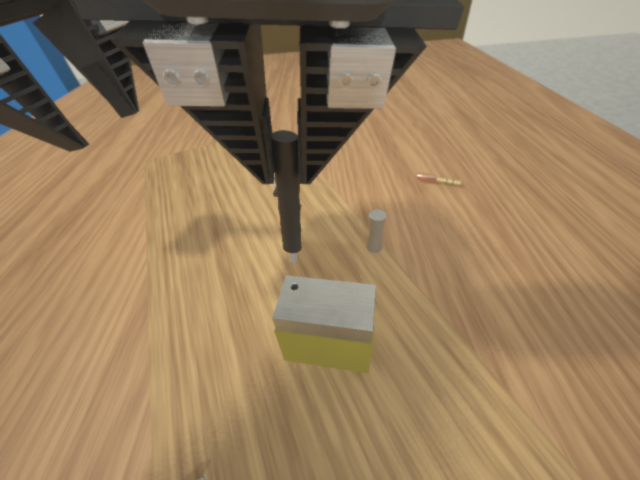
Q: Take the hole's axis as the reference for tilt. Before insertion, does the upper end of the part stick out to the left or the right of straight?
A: right
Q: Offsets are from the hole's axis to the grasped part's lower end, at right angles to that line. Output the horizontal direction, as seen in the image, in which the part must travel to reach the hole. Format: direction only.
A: left
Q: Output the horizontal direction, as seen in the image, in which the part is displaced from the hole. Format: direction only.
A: right
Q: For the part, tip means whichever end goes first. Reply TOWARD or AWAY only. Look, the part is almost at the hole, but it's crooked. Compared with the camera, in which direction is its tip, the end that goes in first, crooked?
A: AWAY
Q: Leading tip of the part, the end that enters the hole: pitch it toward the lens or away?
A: Toward the lens
